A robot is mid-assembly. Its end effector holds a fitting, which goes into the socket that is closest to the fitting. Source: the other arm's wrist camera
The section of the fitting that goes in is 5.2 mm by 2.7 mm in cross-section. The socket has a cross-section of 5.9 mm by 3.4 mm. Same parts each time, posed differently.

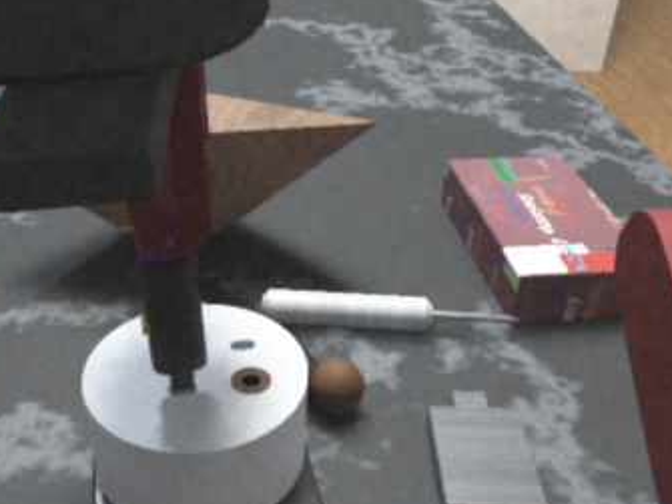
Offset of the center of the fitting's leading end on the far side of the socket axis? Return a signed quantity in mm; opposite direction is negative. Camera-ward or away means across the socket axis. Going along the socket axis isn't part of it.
-0.1

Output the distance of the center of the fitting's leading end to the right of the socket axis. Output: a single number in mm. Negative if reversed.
0.2

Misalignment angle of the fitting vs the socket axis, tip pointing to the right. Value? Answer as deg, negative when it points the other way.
2.8

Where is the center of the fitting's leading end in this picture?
[183, 386]

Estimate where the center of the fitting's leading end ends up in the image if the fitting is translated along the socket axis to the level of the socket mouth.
[183, 388]

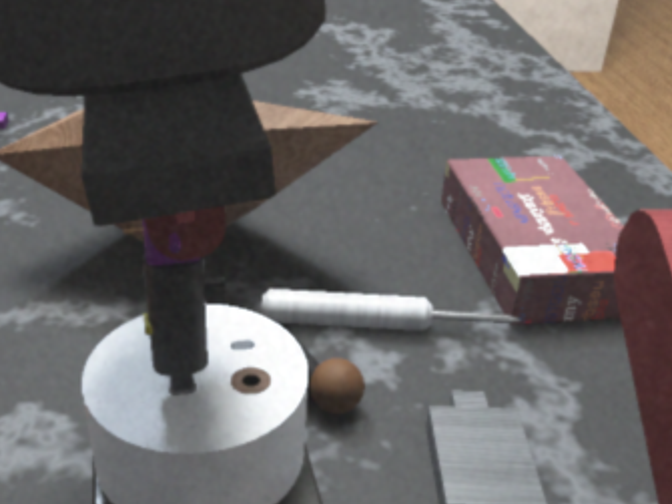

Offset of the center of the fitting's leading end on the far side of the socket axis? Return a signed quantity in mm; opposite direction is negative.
0.0

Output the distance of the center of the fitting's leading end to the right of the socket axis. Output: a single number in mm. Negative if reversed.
0.0

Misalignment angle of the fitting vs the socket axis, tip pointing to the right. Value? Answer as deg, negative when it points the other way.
0.0

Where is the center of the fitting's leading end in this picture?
[182, 386]

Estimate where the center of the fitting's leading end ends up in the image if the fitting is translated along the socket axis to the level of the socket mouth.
[182, 388]
